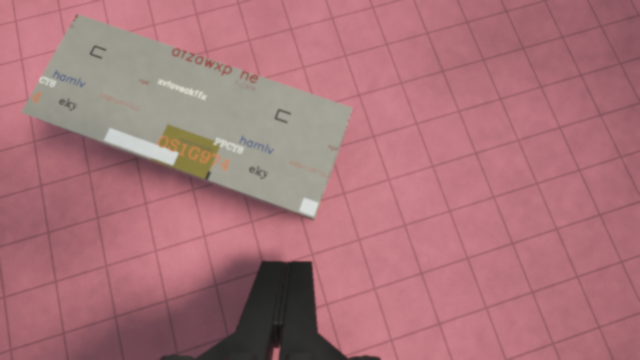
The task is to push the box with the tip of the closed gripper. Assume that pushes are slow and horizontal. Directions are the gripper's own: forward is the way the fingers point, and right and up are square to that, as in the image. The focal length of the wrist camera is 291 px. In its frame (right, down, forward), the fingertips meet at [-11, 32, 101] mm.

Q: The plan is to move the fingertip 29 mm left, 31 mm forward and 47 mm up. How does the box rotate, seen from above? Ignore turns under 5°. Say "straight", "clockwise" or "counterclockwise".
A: counterclockwise
